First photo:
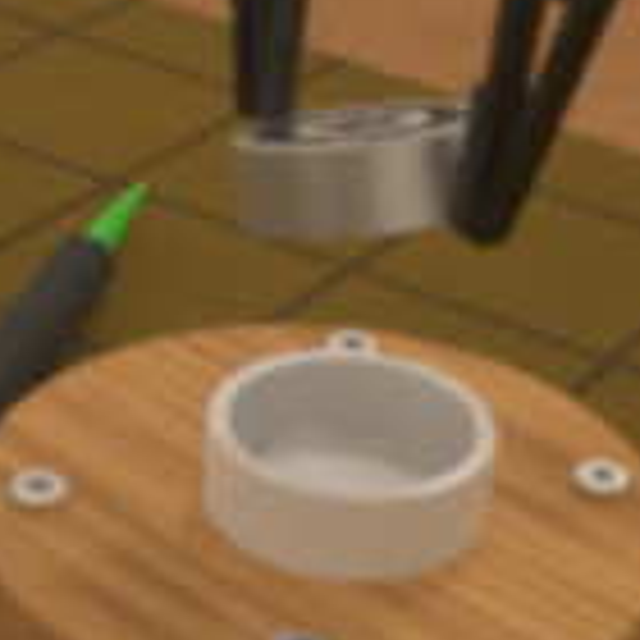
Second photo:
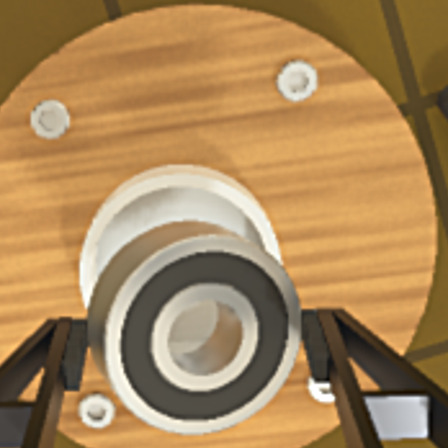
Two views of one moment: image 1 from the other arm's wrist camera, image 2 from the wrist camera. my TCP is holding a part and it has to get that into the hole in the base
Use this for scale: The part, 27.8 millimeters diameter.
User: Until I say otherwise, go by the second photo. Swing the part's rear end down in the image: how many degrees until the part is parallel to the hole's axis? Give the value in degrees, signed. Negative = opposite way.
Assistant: -1
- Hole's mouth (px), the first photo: (353, 421)
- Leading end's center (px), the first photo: (370, 211)
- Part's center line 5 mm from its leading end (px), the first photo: (366, 165)
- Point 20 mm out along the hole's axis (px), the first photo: (368, 265)
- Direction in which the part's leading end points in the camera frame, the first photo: [0.10, 0.96, 0.25]
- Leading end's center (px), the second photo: (182, 318)
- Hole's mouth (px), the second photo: (179, 274)
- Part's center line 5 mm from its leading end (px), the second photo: (194, 328)
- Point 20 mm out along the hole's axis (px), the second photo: (179, 306)
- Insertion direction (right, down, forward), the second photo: [0.10, -0.30, 0.95]
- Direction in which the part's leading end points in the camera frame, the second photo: [-0.23, -0.31, 0.92]
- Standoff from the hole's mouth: 27 mm
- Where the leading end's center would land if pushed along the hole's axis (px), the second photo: (182, 273)
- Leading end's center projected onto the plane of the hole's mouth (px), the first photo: (350, 420)
